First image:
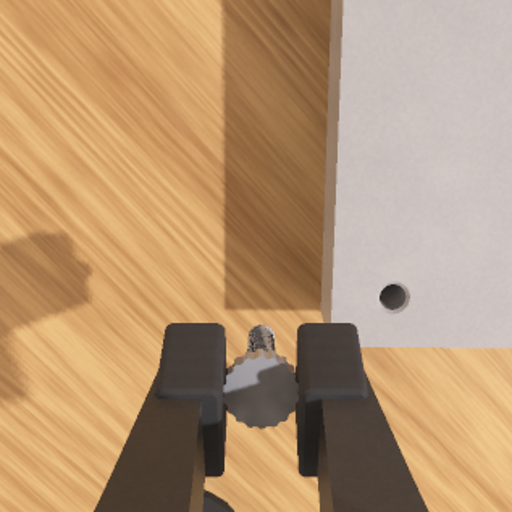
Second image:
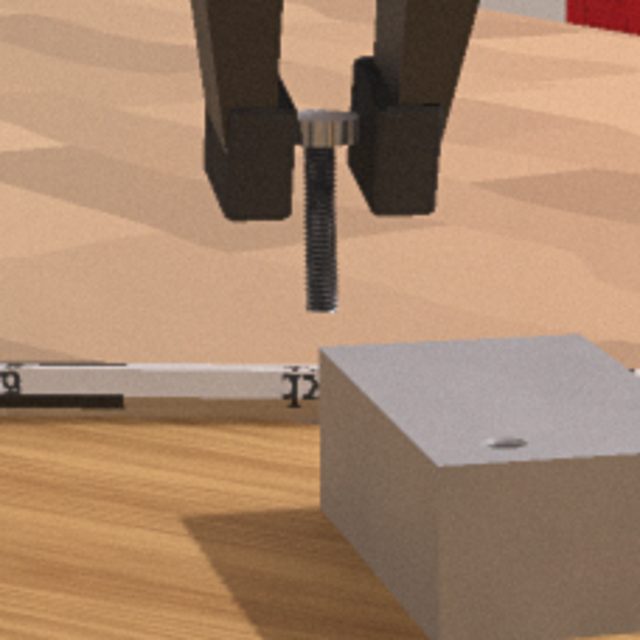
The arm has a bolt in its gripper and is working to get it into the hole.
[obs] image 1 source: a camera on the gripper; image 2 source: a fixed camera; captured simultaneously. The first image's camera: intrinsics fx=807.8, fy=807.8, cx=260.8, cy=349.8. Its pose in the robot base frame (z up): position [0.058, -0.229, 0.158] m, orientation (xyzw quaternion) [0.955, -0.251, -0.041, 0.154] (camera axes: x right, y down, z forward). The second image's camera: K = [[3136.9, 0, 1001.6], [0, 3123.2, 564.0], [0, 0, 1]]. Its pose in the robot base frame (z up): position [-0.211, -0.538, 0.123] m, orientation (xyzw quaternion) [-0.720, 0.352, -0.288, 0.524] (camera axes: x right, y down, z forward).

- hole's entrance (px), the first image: [393, 298]
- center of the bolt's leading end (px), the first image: [261, 336]
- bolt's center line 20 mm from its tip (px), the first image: [261, 383]
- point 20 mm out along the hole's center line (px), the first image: [414, 332]
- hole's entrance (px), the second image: [503, 443]
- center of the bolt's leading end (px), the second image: [322, 310]
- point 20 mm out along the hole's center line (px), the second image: [503, 285]
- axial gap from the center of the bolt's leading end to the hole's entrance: 18.2 mm
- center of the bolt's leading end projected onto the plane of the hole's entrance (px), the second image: [324, 457]
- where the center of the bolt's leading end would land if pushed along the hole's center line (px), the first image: [261, 305]

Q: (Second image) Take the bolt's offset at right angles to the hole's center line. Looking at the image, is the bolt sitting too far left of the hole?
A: Yes

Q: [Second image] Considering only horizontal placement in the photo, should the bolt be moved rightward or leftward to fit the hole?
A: It should be moved rightward.

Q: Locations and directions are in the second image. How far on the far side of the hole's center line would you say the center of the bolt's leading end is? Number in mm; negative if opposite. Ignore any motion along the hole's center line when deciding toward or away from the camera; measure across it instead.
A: -6.8

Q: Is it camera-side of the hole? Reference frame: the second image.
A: Yes.

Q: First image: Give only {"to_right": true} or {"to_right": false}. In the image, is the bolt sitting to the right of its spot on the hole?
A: {"to_right": false}

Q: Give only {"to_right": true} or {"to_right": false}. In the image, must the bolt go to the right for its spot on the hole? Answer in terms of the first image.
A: {"to_right": true}
